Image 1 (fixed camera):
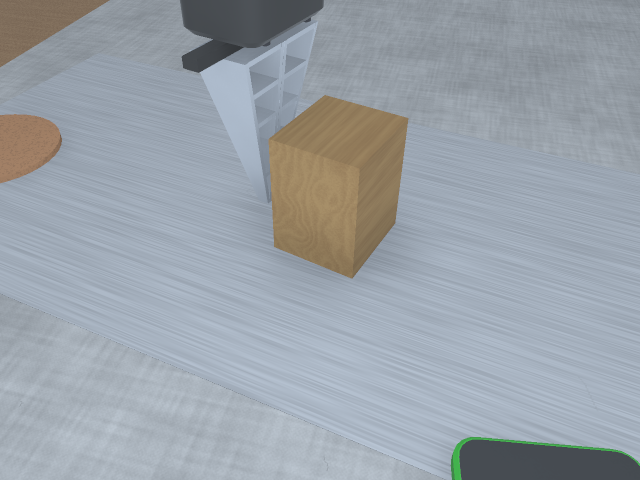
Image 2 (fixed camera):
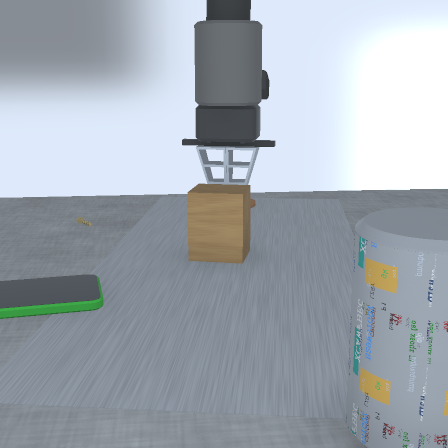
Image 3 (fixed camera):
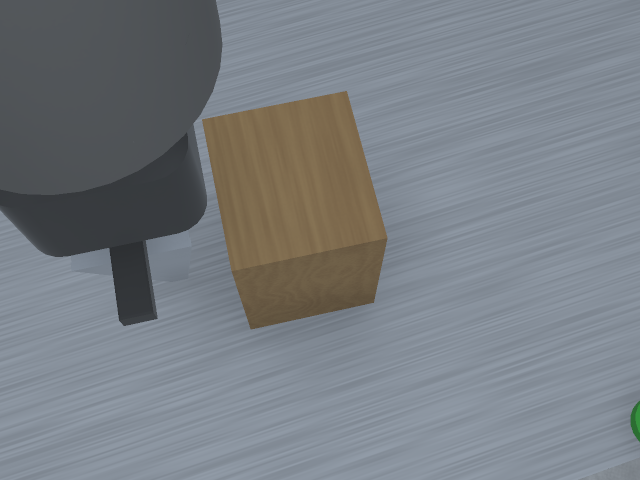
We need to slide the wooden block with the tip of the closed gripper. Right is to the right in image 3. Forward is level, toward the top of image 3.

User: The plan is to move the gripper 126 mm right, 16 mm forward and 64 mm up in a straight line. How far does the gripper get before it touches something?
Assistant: About 15 mm
